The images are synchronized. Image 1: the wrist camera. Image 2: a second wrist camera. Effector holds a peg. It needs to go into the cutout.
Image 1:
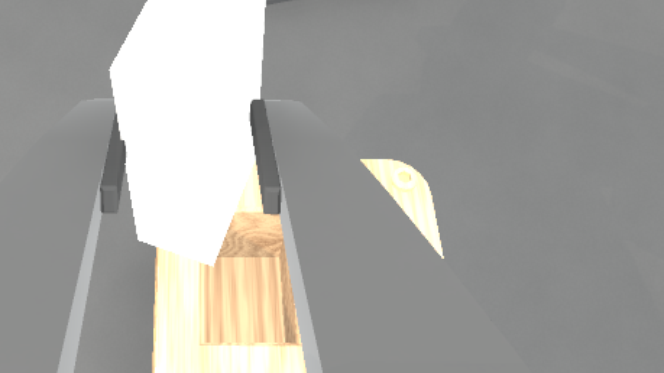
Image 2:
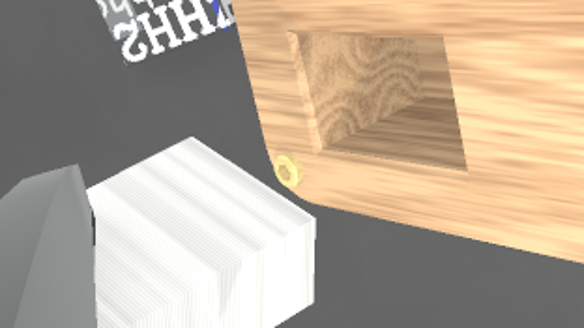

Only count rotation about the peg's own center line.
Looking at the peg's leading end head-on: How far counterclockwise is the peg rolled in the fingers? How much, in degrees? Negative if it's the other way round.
21
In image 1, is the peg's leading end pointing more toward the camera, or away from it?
away
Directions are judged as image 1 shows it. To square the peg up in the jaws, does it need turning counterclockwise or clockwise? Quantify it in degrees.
counterclockwise, 21°
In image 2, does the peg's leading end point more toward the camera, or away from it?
away
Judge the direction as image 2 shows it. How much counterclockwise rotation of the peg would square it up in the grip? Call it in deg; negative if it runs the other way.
21
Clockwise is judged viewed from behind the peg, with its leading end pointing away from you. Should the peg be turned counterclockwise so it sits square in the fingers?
yes
